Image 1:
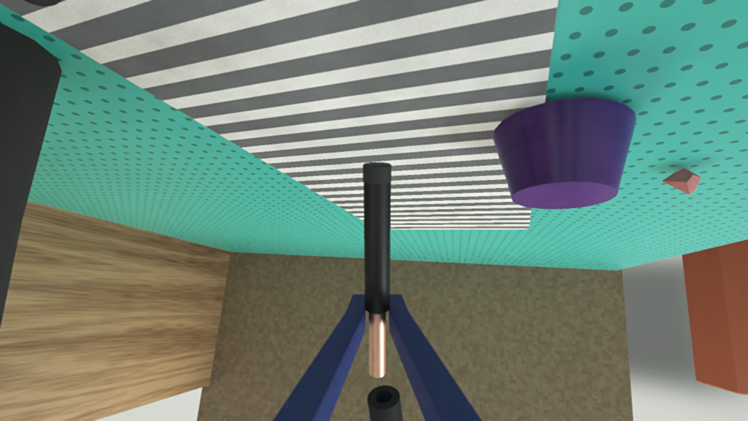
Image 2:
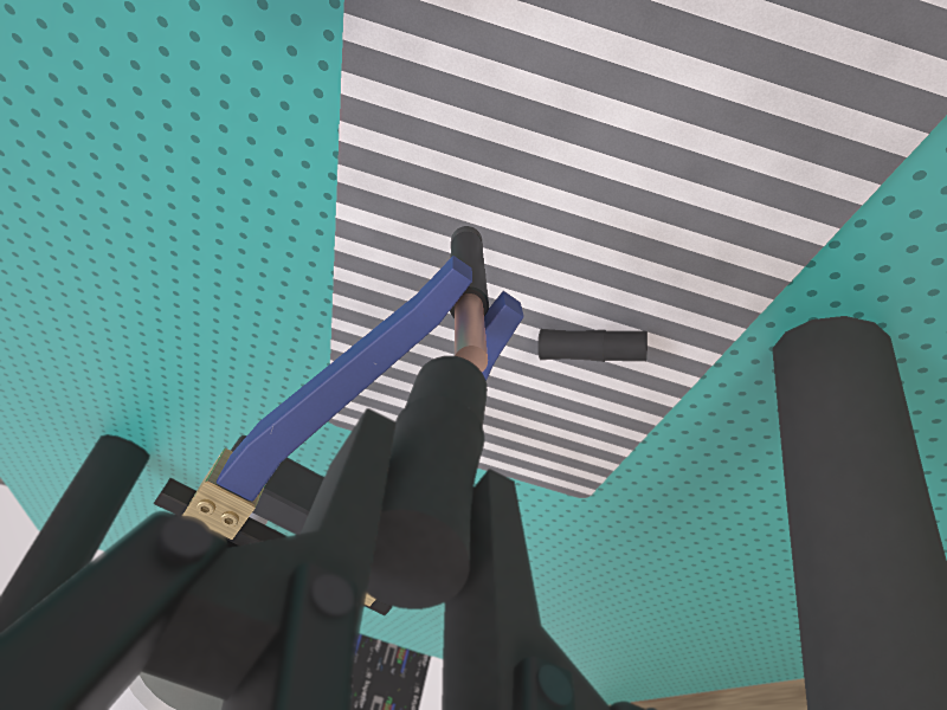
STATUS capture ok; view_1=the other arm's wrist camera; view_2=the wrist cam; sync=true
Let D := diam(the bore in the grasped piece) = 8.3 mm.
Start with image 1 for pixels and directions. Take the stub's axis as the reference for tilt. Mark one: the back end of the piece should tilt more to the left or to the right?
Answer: left

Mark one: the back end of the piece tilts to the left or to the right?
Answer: right

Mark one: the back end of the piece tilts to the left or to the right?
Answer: right

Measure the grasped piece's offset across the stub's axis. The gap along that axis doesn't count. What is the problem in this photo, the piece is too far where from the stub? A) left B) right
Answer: B

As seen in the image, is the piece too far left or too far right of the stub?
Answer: Too far right

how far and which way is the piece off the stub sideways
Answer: 3.0 mm right

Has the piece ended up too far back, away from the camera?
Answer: No

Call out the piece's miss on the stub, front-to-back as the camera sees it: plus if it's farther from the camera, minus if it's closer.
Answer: -3.6 mm
